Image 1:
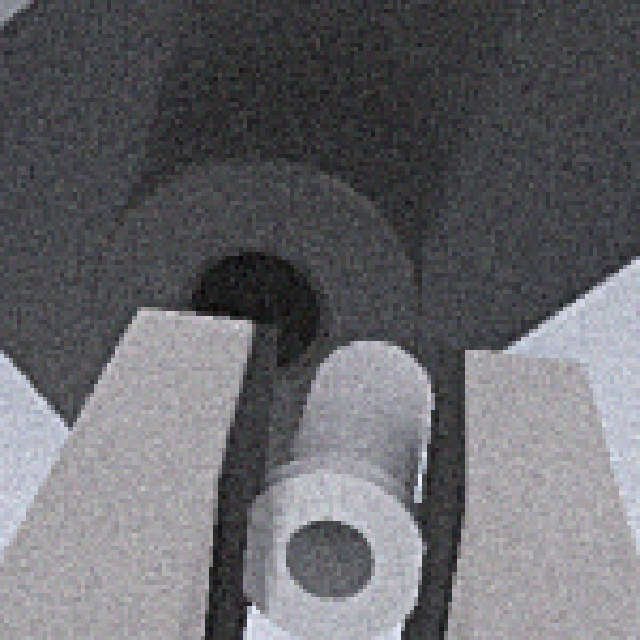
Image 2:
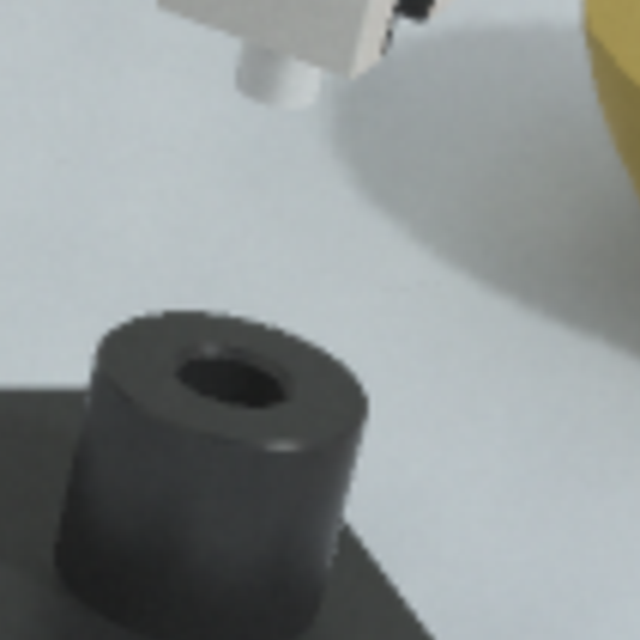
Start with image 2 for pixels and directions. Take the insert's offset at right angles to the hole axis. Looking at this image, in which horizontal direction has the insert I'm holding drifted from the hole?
To the left.
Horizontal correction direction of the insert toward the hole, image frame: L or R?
R
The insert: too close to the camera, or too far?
Too far
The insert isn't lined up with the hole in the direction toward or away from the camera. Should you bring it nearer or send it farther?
Nearer
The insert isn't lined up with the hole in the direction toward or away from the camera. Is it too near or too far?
Too far
